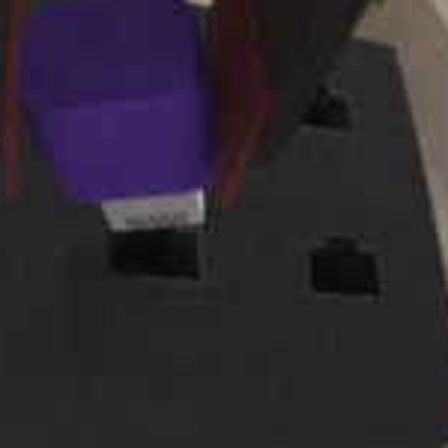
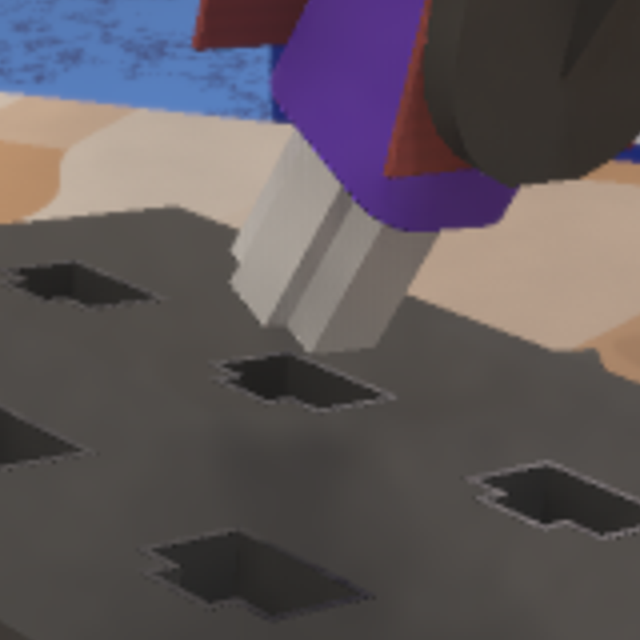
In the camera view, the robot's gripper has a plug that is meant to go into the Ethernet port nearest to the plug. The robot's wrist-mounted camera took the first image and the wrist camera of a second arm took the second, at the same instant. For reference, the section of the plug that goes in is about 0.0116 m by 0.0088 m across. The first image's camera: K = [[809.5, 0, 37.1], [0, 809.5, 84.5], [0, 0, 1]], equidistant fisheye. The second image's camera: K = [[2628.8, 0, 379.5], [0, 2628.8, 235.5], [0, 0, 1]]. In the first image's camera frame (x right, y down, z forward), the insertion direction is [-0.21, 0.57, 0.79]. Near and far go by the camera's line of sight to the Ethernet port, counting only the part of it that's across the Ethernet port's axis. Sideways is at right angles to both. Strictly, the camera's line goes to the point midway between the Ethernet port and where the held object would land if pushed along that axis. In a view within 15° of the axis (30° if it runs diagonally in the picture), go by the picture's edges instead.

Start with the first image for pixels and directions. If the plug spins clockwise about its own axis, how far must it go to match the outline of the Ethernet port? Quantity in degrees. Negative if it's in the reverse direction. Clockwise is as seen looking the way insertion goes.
0
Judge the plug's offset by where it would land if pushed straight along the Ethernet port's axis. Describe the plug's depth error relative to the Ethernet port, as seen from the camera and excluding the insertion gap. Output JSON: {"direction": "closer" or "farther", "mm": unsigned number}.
{"direction": "farther", "mm": 1}
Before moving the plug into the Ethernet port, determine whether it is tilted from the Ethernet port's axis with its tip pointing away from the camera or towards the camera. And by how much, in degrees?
away, 18 degrees
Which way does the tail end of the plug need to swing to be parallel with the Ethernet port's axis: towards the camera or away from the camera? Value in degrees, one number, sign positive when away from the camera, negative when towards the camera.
18
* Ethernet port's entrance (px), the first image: (156, 252)
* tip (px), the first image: (158, 204)
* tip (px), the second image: (300, 301)
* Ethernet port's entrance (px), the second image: (302, 381)
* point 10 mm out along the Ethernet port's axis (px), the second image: (314, 258)
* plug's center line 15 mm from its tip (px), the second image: (382, 152)
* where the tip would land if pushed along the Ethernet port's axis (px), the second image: (292, 395)
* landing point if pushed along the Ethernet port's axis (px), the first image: (139, 229)
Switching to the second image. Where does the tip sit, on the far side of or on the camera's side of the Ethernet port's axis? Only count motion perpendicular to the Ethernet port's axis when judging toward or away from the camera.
camera's side
